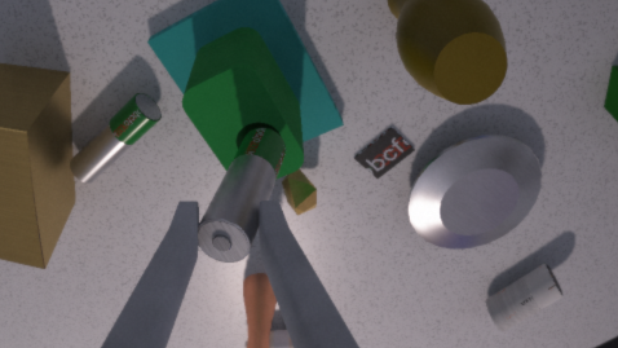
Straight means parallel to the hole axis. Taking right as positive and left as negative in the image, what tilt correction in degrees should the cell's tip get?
-12°
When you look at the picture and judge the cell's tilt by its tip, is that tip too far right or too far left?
The tip is too far right.
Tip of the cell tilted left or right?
Right
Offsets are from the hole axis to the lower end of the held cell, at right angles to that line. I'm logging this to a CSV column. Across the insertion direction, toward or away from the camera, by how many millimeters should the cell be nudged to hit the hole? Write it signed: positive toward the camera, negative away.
-1
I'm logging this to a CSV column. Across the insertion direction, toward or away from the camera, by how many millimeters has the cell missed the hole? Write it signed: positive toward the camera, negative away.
1
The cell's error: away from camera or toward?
Toward the camera.
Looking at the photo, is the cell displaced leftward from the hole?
No
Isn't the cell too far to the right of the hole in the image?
Yes
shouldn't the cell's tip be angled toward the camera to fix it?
yes
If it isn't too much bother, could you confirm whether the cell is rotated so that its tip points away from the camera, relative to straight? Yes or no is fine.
Yes
